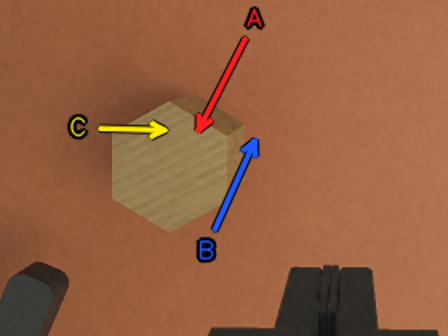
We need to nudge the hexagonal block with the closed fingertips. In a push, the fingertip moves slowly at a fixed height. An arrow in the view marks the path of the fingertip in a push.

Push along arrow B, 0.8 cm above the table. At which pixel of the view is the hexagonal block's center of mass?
(183, 158)

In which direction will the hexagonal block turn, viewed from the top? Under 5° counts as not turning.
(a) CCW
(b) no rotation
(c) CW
a
